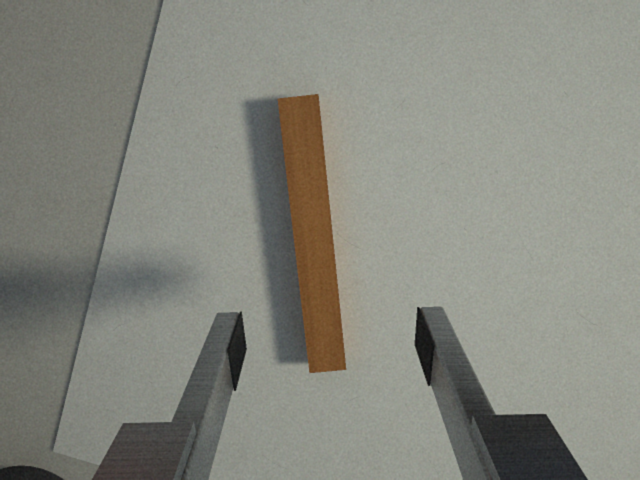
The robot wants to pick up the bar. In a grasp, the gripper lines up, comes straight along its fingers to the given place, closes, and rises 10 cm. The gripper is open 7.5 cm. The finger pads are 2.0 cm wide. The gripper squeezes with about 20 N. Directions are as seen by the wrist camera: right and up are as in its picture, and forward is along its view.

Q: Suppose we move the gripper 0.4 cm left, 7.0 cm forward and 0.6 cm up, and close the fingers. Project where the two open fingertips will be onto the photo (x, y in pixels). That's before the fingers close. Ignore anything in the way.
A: (258, 294) and (381, 291)

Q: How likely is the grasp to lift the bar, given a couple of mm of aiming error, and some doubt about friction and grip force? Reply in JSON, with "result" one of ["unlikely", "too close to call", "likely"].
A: {"result": "too close to call"}
